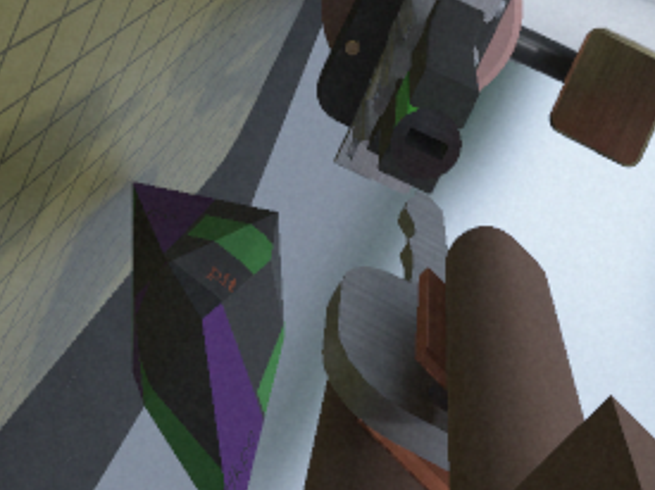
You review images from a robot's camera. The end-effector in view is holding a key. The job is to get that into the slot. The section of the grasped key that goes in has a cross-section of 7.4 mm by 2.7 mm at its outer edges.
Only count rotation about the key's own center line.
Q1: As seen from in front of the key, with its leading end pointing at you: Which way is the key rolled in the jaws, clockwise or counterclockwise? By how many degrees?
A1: clockwise, 14 deg

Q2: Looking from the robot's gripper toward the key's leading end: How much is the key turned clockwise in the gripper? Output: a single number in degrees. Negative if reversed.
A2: -14

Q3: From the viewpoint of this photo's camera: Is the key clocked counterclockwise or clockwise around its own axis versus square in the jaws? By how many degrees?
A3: counterclockwise, 14 deg

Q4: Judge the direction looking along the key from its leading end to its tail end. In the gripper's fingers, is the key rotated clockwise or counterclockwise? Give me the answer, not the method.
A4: clockwise
